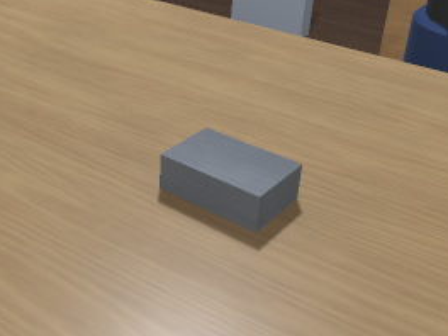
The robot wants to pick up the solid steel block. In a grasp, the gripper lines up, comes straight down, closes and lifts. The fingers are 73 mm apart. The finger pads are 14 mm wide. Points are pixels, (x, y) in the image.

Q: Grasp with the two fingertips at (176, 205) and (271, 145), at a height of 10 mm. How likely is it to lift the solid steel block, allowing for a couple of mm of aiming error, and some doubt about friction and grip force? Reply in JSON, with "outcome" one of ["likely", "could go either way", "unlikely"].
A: {"outcome": "likely"}
